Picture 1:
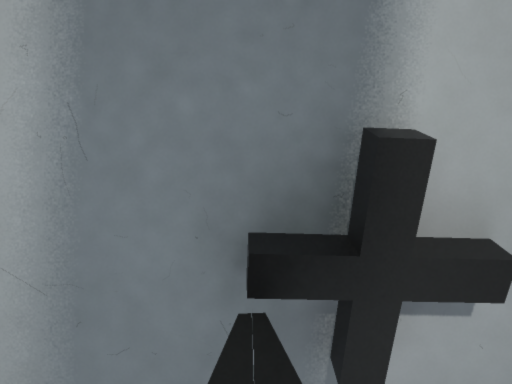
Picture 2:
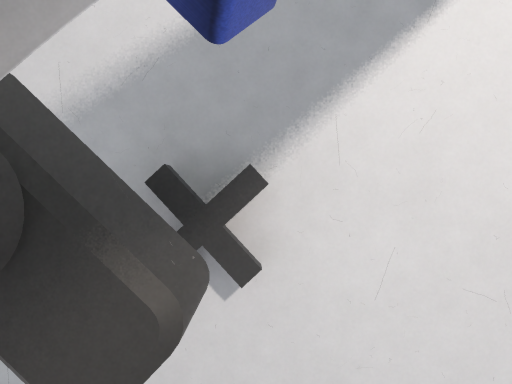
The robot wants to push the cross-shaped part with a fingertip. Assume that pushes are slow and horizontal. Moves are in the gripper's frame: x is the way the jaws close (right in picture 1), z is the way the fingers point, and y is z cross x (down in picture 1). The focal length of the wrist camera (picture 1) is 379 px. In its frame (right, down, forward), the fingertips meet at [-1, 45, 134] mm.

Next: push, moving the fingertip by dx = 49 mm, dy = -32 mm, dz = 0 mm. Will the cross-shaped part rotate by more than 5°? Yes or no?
Yes
